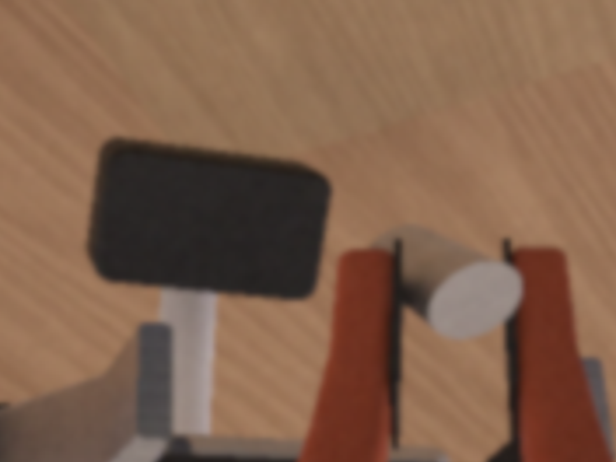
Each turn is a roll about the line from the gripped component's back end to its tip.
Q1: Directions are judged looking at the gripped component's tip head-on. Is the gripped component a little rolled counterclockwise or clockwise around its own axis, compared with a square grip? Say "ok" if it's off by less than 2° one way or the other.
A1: clockwise
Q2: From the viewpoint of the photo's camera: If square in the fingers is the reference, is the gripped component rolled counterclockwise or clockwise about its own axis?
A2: counterclockwise
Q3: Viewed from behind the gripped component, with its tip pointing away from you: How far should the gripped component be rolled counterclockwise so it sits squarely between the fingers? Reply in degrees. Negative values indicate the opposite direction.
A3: -27.1
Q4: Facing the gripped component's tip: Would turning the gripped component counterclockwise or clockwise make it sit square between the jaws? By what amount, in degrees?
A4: counterclockwise, 27.1°
